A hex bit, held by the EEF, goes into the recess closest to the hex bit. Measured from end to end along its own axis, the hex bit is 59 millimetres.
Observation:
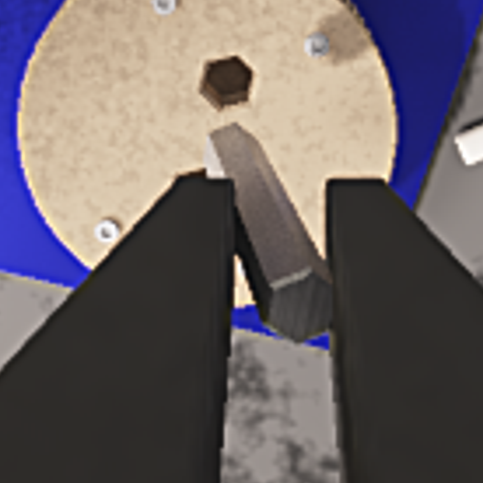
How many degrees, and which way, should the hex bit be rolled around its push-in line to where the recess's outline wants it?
6° clockwise.
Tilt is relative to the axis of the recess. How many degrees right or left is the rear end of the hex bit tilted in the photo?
7° right.
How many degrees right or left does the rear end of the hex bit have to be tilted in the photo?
7° left.
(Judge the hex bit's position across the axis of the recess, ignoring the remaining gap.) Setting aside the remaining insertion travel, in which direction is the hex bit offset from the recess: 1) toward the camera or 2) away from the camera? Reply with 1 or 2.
2
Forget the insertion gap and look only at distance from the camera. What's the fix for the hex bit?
Move it toward the camera.
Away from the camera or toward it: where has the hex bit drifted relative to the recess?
Away from it
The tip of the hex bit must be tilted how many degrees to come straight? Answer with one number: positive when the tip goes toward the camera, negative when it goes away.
+3°
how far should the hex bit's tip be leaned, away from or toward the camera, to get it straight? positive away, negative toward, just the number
-3°
